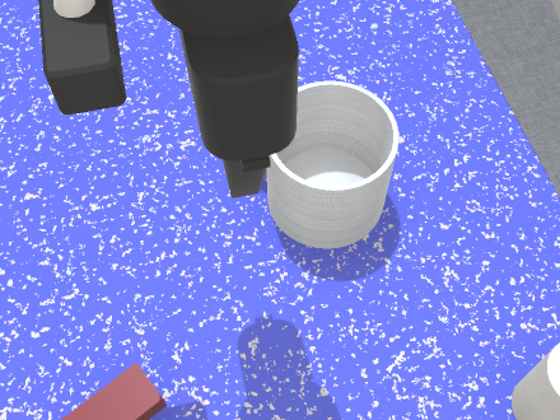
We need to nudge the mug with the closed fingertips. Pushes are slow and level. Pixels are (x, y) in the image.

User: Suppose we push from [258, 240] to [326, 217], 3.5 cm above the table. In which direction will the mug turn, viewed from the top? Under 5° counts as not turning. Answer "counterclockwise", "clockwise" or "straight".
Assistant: counterclockwise
